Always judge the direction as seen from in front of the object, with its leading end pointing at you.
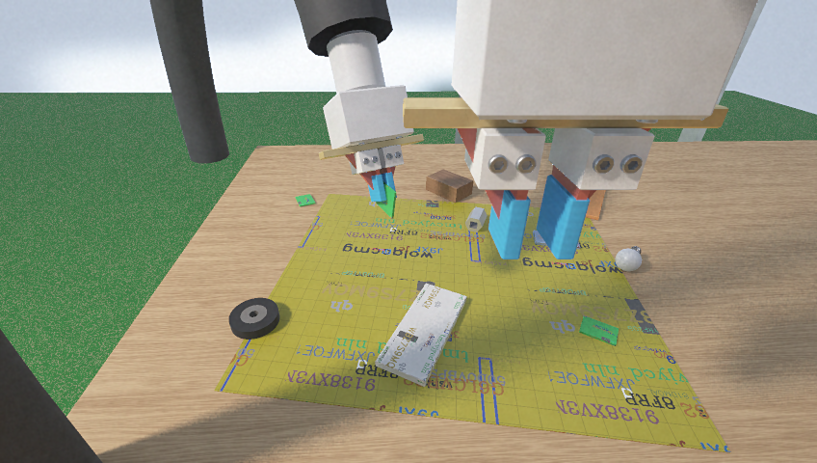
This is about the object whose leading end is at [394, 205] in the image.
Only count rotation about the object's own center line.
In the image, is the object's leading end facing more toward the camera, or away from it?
Toward
